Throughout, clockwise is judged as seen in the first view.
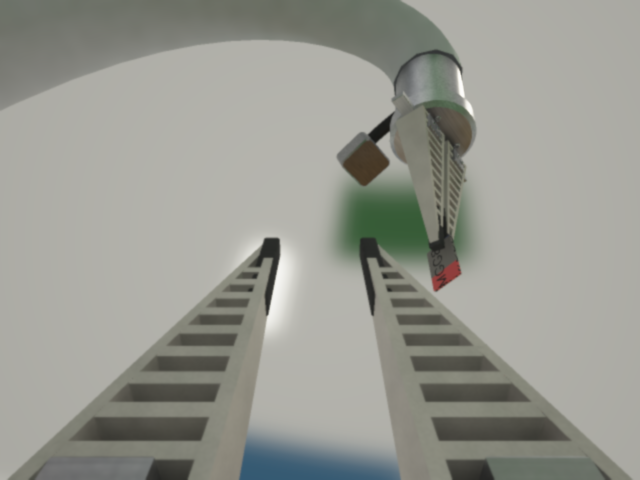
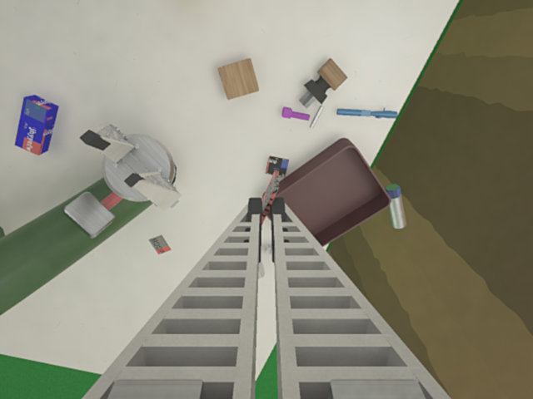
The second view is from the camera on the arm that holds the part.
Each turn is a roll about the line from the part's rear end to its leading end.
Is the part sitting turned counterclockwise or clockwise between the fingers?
Counterclockwise
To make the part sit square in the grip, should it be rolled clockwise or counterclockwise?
Clockwise
